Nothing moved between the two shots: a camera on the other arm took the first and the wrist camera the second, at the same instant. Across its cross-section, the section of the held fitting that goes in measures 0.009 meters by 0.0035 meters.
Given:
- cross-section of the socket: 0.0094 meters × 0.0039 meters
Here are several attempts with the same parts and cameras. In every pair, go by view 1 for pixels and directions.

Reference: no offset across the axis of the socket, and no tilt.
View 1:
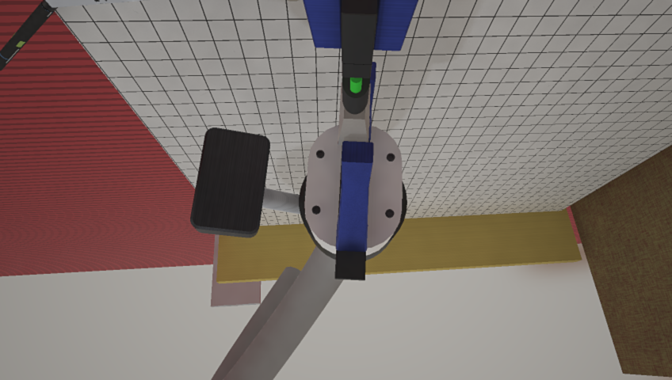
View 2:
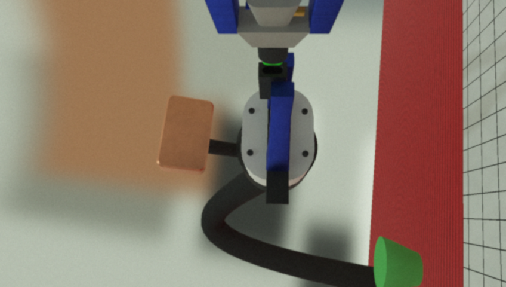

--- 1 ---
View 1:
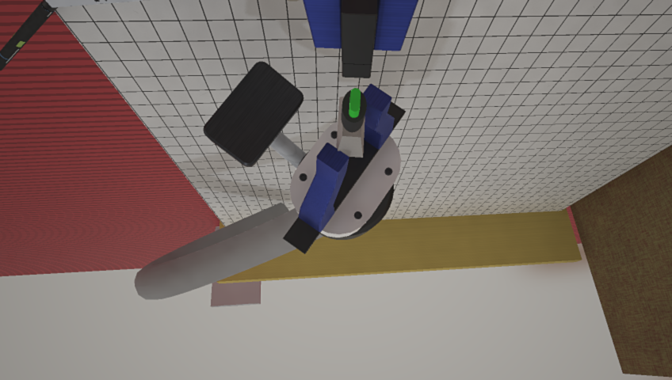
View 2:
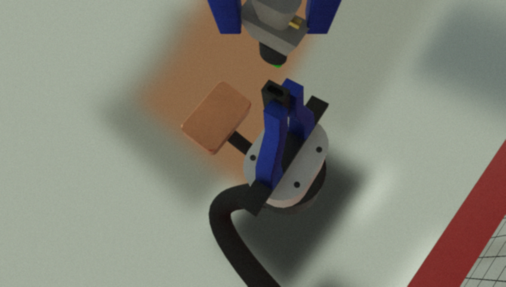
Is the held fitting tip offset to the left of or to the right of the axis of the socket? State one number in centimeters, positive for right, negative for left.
0.0

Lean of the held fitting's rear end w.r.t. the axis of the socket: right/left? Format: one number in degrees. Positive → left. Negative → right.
+3

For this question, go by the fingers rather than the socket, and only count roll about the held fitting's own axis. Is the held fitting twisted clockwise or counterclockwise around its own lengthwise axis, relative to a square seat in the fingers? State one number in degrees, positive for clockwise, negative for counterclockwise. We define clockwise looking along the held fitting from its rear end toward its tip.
+32

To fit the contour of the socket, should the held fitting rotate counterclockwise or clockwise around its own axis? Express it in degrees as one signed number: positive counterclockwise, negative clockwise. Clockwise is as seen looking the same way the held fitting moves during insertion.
0

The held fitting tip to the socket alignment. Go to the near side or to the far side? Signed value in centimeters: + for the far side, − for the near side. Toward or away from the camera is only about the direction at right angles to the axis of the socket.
0.0
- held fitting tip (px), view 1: [355, 99]

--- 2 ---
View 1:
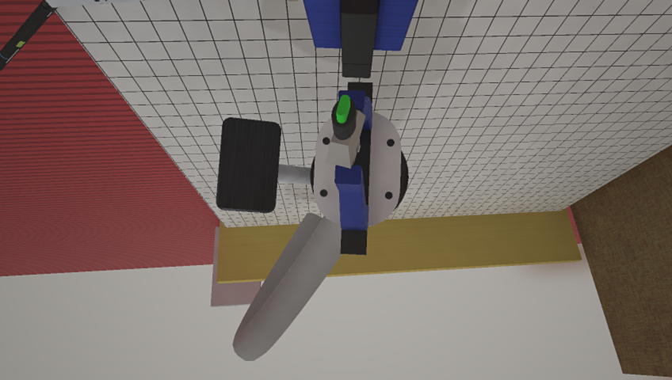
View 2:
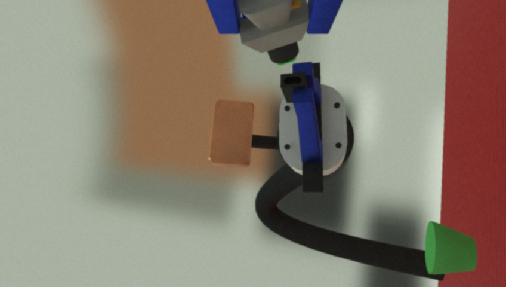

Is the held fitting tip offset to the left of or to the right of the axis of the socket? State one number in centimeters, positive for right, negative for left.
-0.4

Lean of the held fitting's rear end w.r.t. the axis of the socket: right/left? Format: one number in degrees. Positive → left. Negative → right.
-2

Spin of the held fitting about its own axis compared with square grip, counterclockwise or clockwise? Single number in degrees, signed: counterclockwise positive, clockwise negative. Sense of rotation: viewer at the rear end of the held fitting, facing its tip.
+12

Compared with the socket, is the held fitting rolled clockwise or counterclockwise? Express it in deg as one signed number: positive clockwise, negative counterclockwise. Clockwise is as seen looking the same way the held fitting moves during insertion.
-12

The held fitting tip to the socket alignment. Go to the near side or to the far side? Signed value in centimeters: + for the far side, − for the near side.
-0.1
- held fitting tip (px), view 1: [343, 105]

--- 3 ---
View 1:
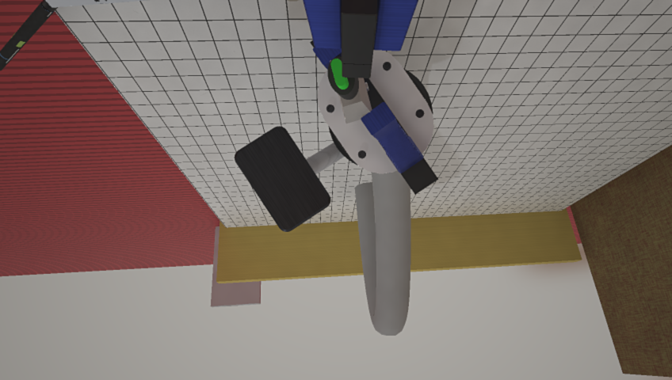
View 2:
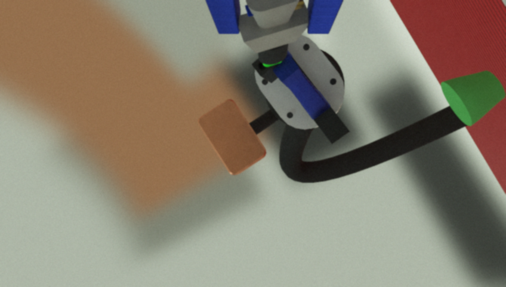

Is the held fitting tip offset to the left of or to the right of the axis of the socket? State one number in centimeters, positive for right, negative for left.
-0.6

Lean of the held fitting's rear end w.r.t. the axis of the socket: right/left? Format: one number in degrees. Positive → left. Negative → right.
-9

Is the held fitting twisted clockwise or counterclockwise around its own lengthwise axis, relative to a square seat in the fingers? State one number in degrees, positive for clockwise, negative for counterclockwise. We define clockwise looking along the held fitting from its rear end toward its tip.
-20

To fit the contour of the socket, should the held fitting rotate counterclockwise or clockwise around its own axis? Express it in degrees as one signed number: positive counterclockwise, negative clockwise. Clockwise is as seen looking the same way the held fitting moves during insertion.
+17

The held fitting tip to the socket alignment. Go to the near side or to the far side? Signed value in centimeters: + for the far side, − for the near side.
-0.3
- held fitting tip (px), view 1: [338, 72]

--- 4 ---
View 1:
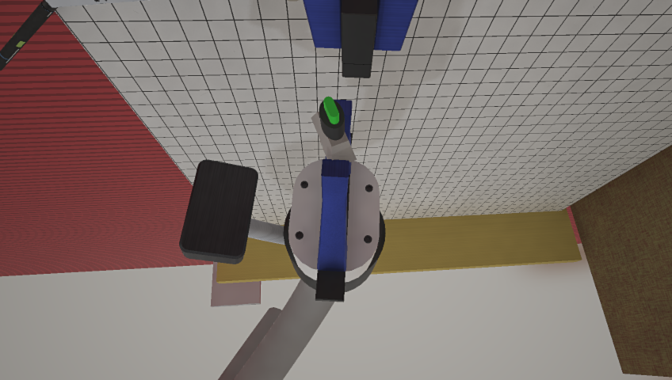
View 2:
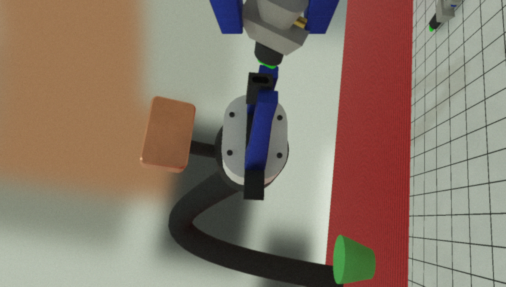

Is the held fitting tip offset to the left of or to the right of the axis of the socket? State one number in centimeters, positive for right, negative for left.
-0.8

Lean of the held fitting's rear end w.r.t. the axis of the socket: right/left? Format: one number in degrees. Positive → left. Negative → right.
0

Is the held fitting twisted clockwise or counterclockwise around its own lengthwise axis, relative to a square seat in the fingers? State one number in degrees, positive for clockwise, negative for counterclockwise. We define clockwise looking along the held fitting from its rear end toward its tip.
+25

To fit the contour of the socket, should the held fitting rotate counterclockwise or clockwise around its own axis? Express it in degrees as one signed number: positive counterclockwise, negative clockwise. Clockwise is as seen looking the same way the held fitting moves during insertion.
+25

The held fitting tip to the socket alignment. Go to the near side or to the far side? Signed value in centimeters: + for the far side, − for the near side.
0.0
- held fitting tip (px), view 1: [331, 106]
